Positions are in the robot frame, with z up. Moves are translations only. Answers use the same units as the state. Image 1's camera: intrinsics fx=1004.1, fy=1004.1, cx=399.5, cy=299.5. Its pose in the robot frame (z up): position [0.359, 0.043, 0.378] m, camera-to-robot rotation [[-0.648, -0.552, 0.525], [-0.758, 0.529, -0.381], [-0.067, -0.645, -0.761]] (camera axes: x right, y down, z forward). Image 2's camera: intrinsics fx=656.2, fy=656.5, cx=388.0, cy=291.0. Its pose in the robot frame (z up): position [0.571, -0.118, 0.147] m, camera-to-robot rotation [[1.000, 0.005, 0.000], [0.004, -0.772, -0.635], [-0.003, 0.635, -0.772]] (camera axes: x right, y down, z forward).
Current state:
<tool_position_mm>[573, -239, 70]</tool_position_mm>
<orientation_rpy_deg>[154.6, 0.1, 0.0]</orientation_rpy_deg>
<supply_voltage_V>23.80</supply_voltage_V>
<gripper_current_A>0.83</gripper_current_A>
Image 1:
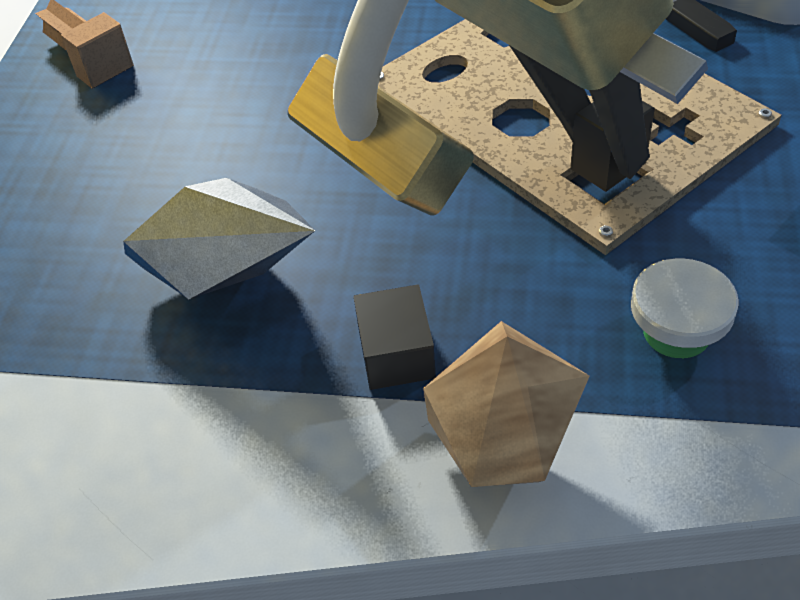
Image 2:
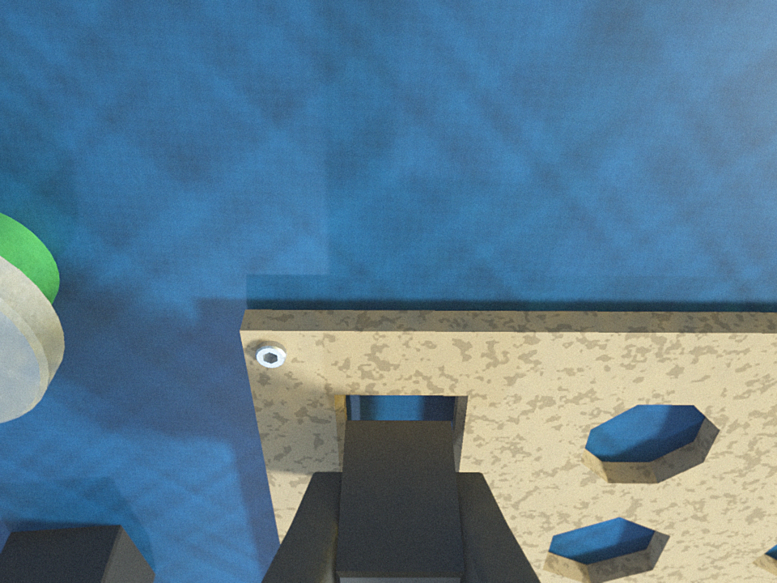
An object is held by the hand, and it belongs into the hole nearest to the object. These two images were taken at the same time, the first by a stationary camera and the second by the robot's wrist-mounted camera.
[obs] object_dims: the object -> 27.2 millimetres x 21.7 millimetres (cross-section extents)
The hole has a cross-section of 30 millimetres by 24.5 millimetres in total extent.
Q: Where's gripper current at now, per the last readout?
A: 0.83 A

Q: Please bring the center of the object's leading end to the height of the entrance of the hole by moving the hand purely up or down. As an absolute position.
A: [573, -239, 66]
